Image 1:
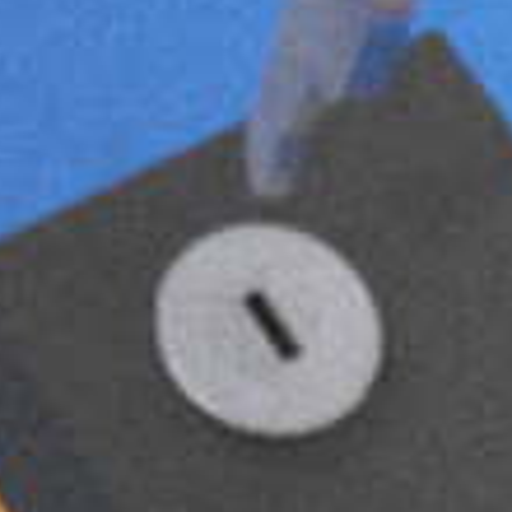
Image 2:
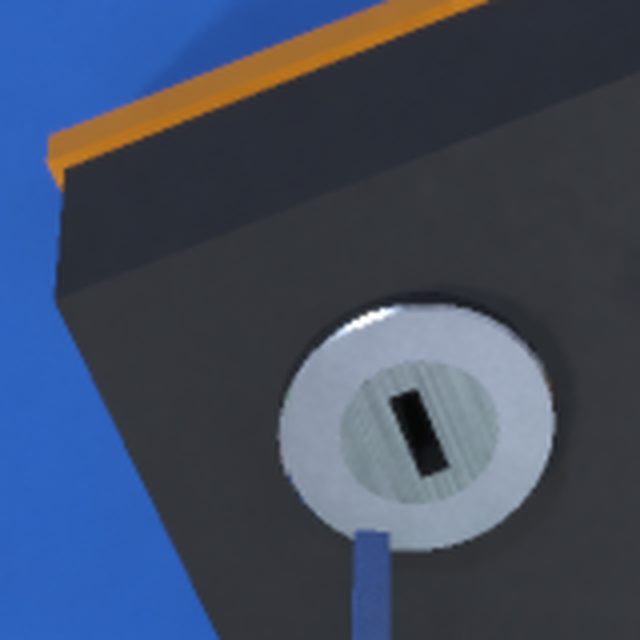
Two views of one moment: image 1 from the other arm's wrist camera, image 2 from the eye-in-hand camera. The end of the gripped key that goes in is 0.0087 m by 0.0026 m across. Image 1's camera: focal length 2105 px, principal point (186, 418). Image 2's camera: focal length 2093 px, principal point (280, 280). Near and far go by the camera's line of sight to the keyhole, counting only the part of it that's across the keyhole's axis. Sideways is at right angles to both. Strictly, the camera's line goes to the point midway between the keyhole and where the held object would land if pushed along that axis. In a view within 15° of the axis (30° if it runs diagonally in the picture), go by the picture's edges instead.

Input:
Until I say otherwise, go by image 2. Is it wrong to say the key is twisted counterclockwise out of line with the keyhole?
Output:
Yes

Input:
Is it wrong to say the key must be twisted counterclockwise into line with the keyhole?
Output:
No

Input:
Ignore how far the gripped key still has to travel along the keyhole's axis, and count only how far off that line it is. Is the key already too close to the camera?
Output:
Yes

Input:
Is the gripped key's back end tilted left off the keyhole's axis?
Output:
yes

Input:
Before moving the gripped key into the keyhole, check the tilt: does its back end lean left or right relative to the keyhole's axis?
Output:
left
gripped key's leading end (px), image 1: (263, 180)
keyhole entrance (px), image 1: (271, 325)
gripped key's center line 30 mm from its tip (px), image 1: (318, 23)
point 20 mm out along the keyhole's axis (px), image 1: (322, 242)
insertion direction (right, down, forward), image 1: [-0.22, 0.38, 0.90]
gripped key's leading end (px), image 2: (370, 557)
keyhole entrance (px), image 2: (419, 433)
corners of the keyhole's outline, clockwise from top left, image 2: (387, 398), (417, 387), (450, 467), (421, 478)
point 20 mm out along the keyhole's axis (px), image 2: (450, 546)
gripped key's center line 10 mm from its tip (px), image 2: (369, 631)
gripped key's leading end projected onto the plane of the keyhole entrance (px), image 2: (338, 399)
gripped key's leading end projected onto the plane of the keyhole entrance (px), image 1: (199, 302)

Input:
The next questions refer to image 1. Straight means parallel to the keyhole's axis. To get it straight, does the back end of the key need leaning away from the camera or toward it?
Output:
Away from the camera

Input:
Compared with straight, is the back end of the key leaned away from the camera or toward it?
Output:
Toward the camera
